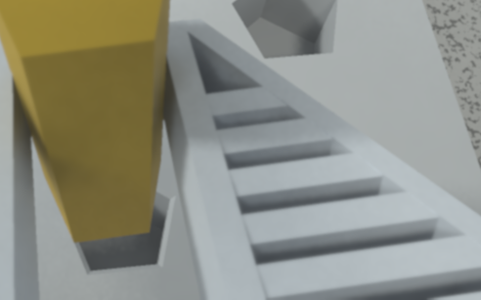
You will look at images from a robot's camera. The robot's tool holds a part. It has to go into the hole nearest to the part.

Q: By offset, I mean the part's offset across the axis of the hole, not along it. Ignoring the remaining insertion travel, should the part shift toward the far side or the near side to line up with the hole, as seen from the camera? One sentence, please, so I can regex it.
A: It should shift toward the far side.
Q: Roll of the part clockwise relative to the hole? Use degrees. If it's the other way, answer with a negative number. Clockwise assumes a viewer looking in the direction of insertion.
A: -1.8
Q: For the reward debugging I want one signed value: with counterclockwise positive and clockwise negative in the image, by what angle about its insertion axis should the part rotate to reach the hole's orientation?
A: -1.8°
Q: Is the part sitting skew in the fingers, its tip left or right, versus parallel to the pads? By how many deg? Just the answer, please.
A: 0.0°
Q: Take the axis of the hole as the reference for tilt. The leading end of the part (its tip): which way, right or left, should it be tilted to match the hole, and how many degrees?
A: Left, 2.3°
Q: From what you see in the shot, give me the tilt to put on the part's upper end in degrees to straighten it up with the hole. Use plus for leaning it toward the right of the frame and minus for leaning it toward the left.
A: 2.3°
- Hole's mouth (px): (119, 220)
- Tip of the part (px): (105, 187)
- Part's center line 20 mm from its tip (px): (98, 129)
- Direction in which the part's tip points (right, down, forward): [0.02, 0.51, 0.86]
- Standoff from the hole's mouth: 22.0 mm
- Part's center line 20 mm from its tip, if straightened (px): (105, 129)
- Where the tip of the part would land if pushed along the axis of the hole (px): (105, 232)
